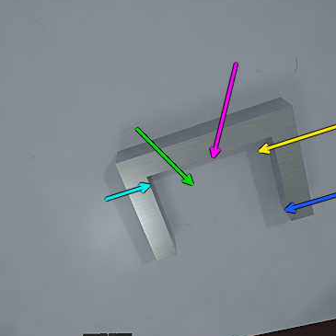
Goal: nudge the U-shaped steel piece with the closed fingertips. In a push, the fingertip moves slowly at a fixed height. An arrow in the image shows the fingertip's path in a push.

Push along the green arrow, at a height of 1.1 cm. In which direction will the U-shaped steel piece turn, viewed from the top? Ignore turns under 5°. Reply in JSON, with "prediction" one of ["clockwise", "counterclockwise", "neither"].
{"prediction": "counterclockwise"}
